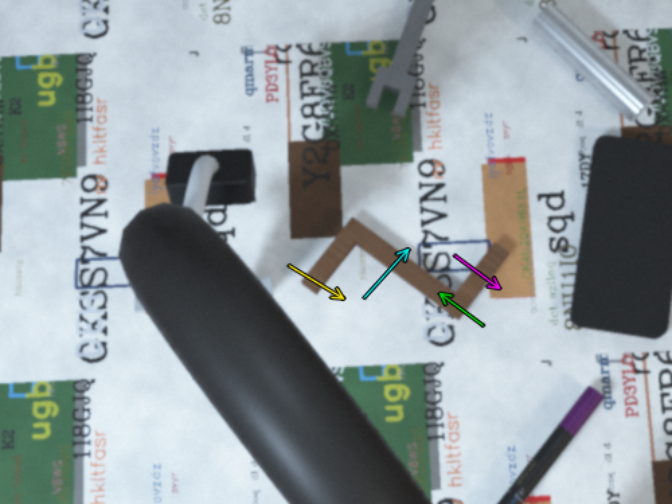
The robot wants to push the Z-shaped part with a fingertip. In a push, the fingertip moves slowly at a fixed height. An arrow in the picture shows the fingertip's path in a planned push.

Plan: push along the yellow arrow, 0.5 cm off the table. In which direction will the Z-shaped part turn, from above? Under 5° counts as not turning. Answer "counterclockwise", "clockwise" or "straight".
counterclockwise
